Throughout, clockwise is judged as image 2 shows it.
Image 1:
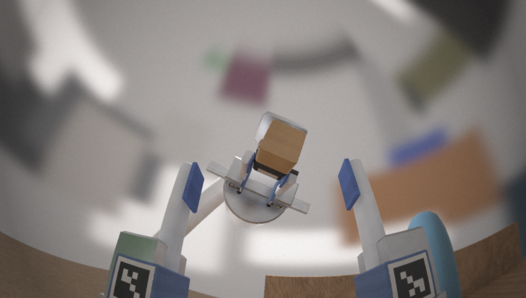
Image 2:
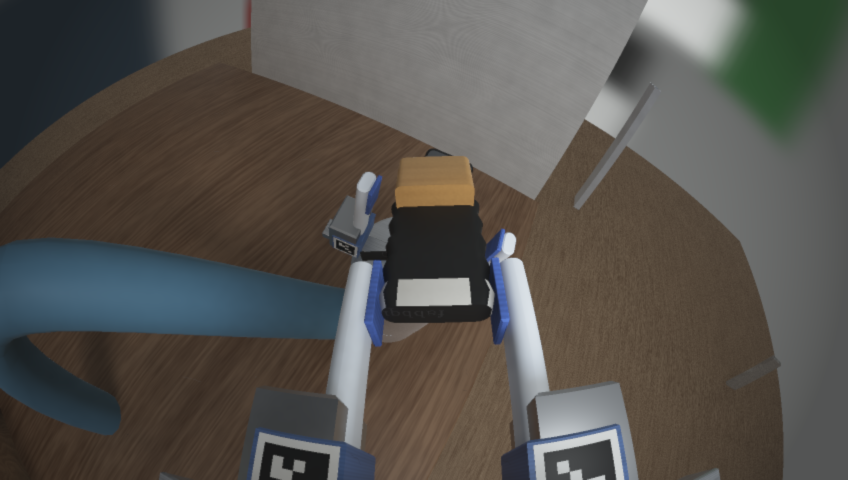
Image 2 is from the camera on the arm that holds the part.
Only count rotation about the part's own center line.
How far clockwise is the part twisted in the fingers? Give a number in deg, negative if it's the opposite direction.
0.0
